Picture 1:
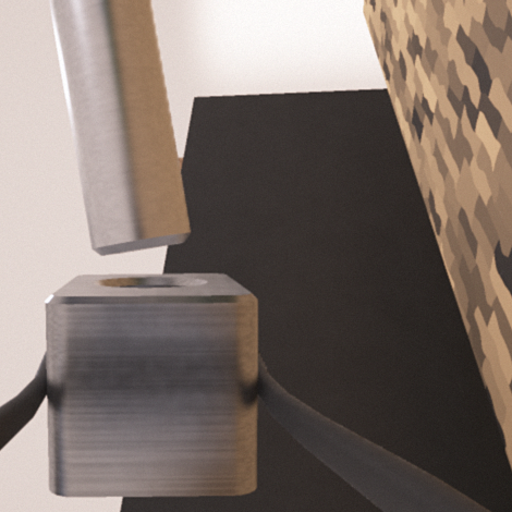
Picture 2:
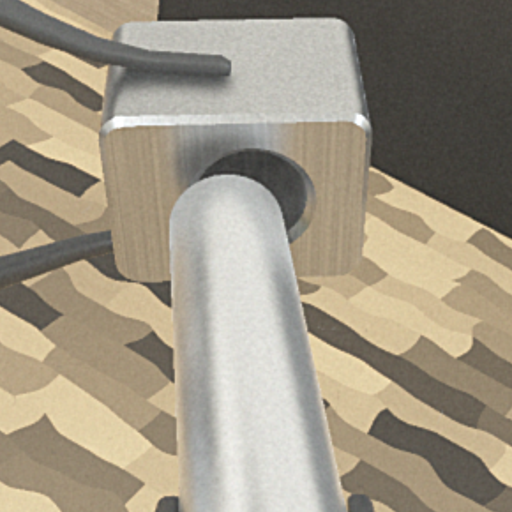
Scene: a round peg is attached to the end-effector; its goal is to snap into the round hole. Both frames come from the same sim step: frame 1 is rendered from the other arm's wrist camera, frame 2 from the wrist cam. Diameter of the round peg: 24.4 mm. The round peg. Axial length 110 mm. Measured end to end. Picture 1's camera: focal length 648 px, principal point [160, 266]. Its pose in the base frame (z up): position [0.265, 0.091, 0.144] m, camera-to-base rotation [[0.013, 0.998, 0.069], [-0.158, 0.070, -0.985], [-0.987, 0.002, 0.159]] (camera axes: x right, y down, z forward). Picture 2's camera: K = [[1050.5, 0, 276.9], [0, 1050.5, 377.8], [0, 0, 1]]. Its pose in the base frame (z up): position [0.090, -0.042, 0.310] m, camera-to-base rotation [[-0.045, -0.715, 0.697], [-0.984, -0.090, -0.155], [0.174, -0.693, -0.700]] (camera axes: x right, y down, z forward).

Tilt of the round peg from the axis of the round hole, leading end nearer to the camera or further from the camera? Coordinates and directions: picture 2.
Further
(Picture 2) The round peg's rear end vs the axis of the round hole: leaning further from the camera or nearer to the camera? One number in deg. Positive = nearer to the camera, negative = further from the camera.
9
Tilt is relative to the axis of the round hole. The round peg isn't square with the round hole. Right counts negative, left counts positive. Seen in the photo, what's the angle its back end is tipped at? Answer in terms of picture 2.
-3°
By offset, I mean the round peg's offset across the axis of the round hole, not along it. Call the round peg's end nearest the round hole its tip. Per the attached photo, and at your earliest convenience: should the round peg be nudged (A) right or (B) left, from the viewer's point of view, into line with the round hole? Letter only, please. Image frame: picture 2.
A
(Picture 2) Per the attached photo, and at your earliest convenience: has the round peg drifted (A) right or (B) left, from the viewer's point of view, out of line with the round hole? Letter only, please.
B
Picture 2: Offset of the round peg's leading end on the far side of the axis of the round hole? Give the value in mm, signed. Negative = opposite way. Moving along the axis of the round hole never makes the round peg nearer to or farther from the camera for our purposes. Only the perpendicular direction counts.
-1.6
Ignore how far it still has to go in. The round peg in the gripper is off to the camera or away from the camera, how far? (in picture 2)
To the camera, 1.6 mm.
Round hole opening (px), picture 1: [149, 281]
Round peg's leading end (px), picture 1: [142, 249]
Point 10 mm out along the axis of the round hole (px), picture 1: [149, 242]
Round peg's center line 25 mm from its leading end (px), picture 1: [125, 147]
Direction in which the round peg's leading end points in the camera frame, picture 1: [0.17, 0.99, 0.01]
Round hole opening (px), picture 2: [251, 204]
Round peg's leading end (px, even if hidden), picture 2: [225, 222]
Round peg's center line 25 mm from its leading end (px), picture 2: [233, 283]
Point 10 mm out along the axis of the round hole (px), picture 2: [252, 232]
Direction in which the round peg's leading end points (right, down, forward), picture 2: [-0.10, -0.60, 0.80]
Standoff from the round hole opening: 8.5 mm
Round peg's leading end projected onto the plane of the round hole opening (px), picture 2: [225, 198]
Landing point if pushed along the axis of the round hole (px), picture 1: [143, 284]
